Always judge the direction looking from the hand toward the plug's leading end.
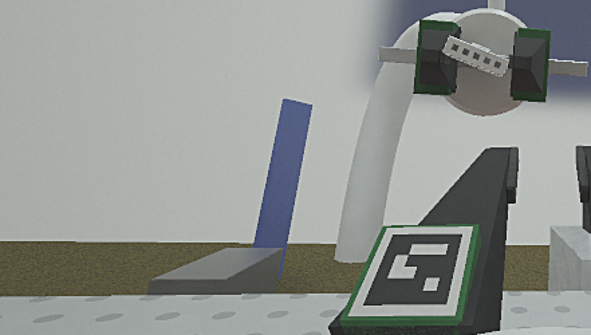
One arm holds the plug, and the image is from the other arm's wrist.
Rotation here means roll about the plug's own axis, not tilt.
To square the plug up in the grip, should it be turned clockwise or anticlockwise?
Clockwise

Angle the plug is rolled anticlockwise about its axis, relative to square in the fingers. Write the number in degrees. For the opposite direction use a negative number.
18
